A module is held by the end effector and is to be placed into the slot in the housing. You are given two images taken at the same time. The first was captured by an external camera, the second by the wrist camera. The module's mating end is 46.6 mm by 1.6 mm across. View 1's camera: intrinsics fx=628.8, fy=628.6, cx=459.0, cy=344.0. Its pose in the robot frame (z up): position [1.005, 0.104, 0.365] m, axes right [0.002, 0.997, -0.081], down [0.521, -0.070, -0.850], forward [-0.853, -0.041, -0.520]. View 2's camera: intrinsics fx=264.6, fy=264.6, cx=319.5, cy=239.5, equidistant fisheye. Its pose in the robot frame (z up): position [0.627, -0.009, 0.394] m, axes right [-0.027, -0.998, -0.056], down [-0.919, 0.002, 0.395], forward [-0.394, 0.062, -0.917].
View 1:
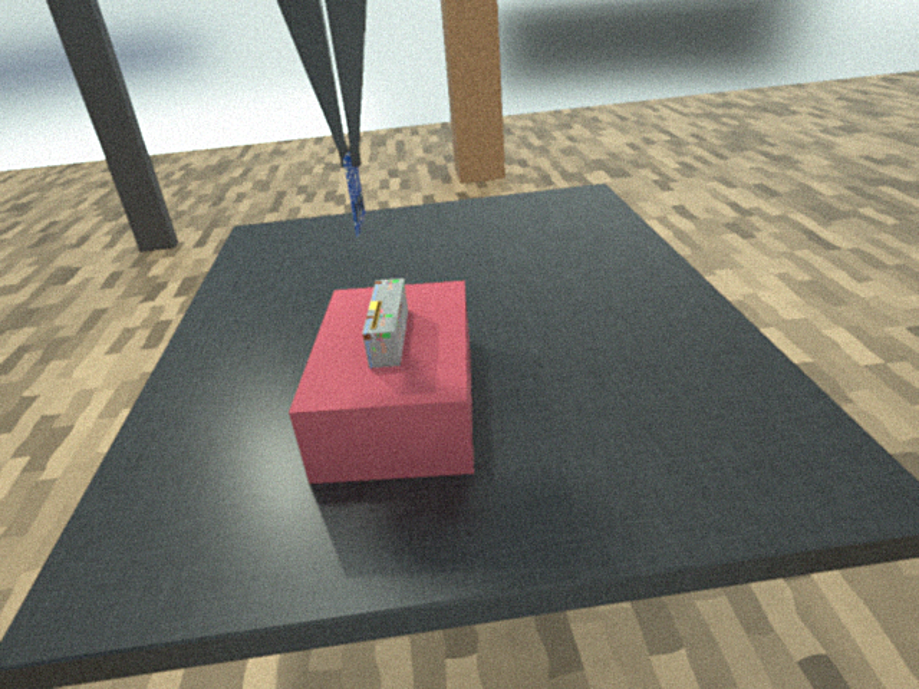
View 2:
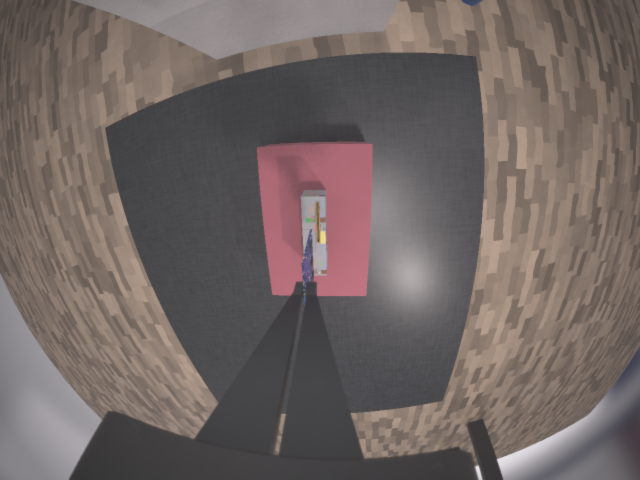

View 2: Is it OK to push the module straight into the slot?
Yes. It's lined up and straight, so guide it straight in.
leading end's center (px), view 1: [361, 226]
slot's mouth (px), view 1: [376, 313]
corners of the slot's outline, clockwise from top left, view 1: [378, 301], [380, 301], [374, 327], [372, 327]
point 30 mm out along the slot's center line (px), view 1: [371, 282]
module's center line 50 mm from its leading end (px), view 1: [351, 163]
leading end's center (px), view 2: [312, 254]
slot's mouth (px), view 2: [318, 223]
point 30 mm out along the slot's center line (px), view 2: [316, 232]
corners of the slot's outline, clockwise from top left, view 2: [316, 203], [318, 203], [319, 242], [317, 242]
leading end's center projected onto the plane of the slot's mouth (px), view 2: [318, 223]
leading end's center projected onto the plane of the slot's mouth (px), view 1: [376, 313]
